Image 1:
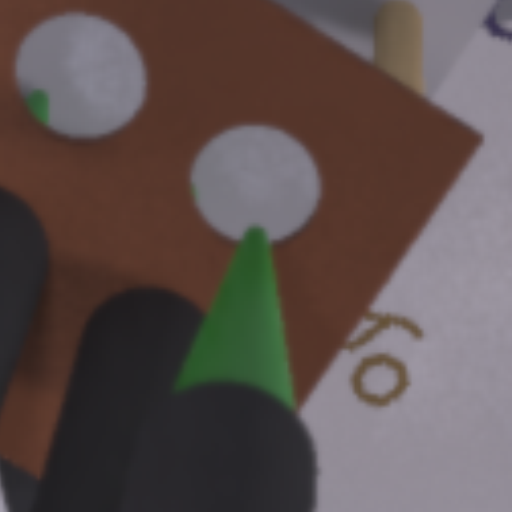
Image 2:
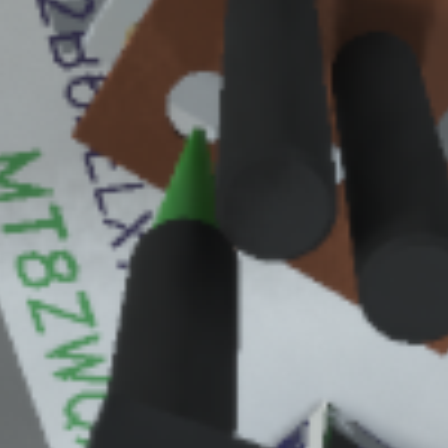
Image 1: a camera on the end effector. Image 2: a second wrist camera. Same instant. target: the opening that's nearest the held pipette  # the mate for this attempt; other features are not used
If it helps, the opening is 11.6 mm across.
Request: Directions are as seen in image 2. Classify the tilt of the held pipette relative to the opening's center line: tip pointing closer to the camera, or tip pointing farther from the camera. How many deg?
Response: 0 deg
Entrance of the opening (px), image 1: (254, 189)
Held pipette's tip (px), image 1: (255, 237)
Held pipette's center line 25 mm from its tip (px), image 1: (241, 344)
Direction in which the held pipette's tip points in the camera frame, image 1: [0.03, -0.49, 0.87]
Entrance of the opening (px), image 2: (205, 109)
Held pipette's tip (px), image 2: (198, 133)
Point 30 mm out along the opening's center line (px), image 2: (199, 182)
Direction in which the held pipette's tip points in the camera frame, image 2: [0.01, -0.48, 0.88]
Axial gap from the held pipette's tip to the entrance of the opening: 12 mm
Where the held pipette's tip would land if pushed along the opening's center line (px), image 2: (201, 107)
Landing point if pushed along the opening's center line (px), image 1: (261, 194)

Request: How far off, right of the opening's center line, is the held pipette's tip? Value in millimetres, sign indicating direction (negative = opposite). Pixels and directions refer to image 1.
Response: +1
